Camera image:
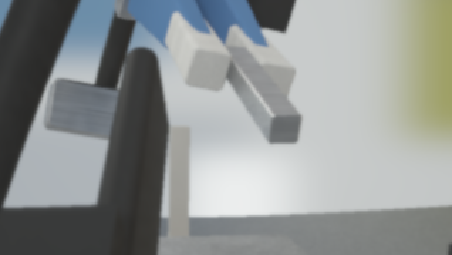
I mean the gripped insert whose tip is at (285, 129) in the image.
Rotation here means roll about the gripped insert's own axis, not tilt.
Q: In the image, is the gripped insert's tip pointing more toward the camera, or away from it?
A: Toward
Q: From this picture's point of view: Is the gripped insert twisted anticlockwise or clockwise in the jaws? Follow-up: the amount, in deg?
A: 11 degrees anticlockwise
